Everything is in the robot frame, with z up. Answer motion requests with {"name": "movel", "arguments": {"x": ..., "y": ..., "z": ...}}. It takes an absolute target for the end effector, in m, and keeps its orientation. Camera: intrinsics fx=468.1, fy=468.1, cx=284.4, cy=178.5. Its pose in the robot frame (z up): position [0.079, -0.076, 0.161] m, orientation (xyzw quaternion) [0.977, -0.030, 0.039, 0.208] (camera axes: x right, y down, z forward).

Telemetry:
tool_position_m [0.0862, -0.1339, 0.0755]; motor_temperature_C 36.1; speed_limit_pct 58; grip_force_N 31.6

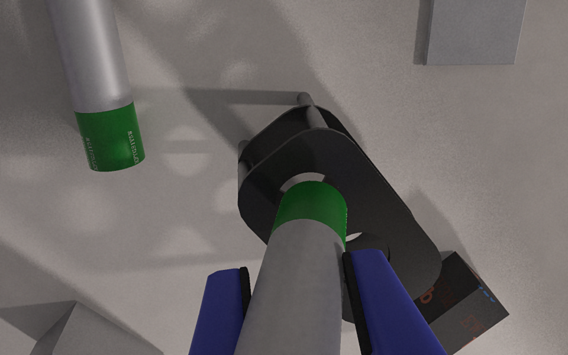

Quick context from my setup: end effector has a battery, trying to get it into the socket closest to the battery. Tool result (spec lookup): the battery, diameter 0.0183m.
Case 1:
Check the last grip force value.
31.6 N

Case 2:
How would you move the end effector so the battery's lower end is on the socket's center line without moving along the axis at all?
{"name": "movel", "arguments": {"x": 0.0857, "y": -0.1345, "z": 0.0755}}

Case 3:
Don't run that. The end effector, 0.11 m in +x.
{"name": "movel", "arguments": {"x": 0.1962, "y": -0.1339, "z": 0.0755}}
